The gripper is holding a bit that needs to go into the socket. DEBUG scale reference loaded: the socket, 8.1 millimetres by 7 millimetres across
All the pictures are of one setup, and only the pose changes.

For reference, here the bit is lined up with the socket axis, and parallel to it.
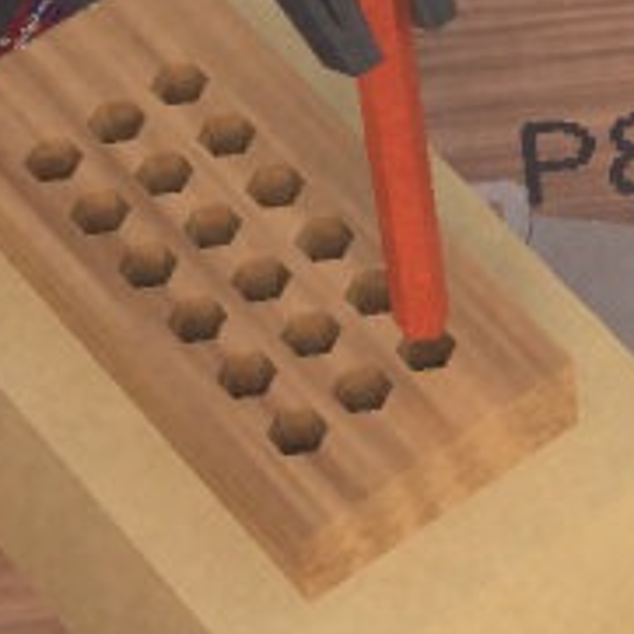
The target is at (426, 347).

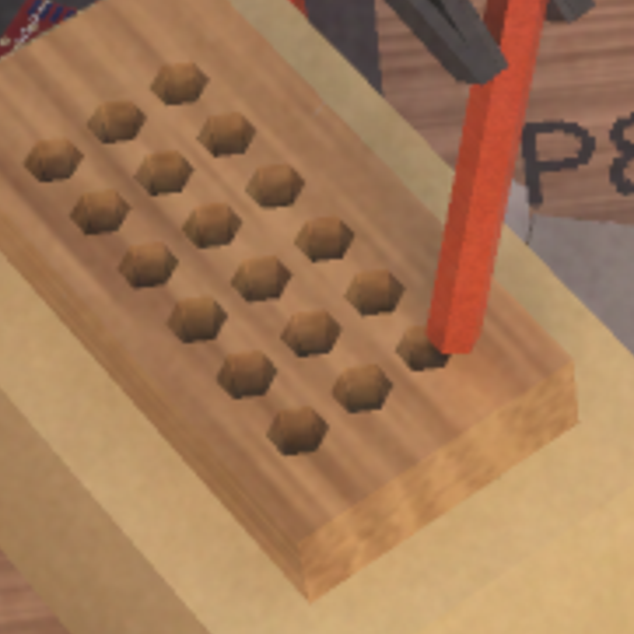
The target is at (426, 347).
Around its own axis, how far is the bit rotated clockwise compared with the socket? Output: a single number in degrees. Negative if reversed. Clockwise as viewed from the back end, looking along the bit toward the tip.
0

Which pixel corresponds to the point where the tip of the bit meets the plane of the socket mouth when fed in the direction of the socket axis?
(453, 339)

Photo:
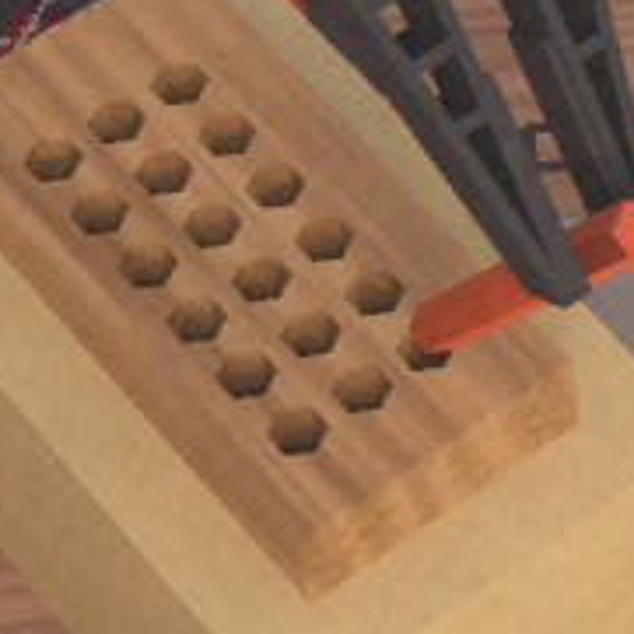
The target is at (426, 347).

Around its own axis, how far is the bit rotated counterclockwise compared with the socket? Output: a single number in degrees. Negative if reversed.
4

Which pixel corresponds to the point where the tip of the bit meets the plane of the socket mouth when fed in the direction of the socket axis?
(439, 366)

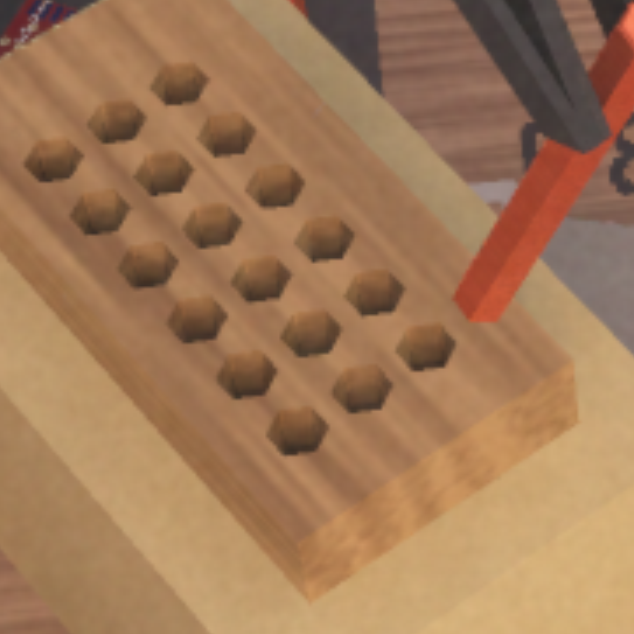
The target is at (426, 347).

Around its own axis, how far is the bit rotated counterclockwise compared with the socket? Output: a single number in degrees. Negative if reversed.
0

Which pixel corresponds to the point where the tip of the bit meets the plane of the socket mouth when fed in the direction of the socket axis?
(490, 385)
